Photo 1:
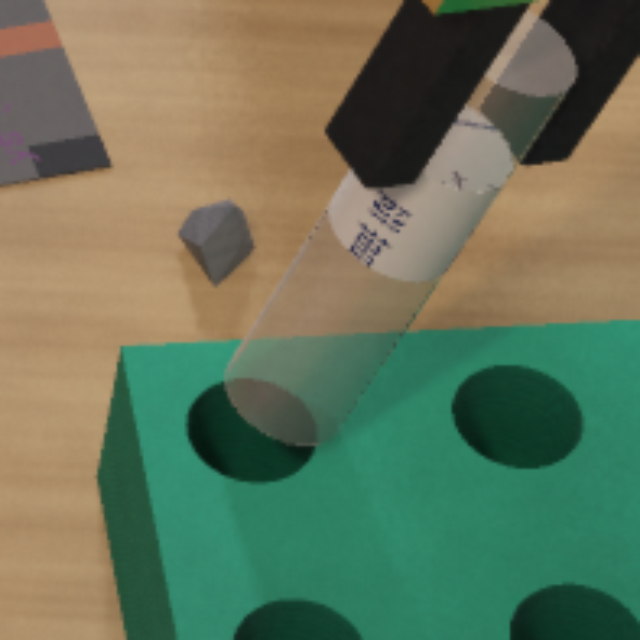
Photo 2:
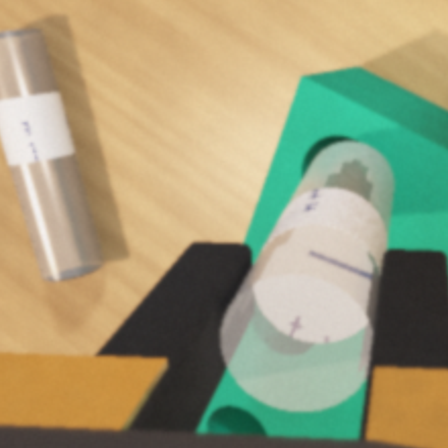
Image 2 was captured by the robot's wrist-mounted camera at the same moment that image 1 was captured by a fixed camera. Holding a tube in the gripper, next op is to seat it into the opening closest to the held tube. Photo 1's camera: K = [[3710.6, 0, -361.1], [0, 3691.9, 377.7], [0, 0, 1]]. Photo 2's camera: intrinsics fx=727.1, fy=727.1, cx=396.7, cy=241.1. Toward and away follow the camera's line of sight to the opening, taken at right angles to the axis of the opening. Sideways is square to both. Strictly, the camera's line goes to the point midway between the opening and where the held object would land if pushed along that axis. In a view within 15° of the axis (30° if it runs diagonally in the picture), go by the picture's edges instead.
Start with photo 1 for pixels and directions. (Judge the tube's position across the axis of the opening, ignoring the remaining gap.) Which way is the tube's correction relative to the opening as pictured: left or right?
Left

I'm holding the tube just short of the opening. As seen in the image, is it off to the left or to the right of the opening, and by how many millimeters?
To the right, 4 mm

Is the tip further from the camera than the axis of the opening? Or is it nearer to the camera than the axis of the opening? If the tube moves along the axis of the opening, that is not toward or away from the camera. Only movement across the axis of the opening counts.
Further

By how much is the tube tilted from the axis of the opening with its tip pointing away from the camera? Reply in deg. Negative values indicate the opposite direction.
-10.3

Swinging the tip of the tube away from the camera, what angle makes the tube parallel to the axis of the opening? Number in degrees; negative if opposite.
10.3
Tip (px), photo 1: (281, 400)
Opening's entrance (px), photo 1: (251, 430)
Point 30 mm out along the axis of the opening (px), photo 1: (276, 324)
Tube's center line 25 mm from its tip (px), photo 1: (343, 305)
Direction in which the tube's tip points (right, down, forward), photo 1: [-0.30, 0.65, 0.70]
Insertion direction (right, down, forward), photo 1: [-0.01, 0.61, 0.80]
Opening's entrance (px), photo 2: (339, 178)
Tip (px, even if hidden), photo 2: (350, 183)
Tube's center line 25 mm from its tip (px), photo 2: (341, 213)
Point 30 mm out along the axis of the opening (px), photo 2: (287, 204)
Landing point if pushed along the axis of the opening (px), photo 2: (358, 179)
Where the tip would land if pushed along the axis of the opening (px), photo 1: (276, 418)

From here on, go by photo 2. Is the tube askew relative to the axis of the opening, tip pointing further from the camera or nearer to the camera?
Further

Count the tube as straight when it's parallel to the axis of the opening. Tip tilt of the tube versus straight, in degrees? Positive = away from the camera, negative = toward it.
+13.9°
